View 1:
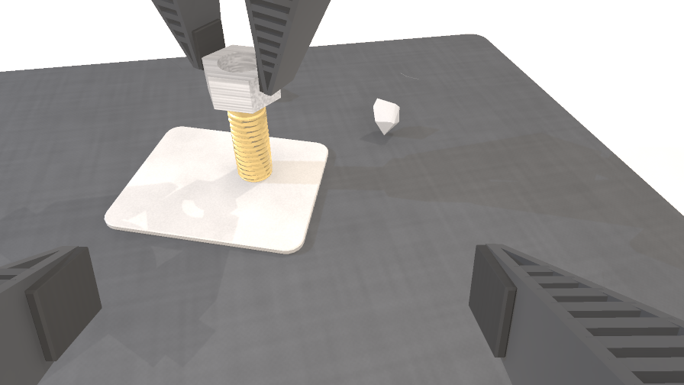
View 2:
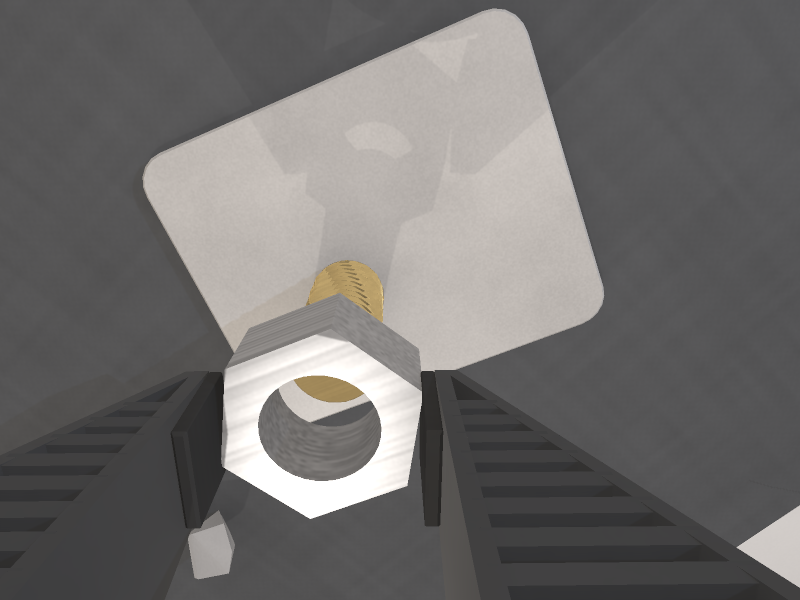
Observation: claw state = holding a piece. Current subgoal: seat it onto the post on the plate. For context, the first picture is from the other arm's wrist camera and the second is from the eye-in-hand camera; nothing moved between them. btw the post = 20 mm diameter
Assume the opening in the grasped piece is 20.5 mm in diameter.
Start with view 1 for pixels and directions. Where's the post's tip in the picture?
(246, 107)

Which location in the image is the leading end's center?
(244, 93)

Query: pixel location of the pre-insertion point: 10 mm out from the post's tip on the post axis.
(243, 89)

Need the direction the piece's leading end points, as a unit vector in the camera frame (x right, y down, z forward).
[-0.03, 0.71, 0.70]

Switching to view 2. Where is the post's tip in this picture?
(333, 363)

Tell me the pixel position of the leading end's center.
(330, 381)

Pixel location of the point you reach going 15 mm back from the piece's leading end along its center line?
(321, 423)

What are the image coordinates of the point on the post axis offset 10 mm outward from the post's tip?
(328, 387)

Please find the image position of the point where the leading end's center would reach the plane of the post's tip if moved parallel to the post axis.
(333, 363)

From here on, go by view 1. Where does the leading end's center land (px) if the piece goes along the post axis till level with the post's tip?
(246, 107)

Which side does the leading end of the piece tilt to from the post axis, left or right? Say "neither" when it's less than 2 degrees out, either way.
neither
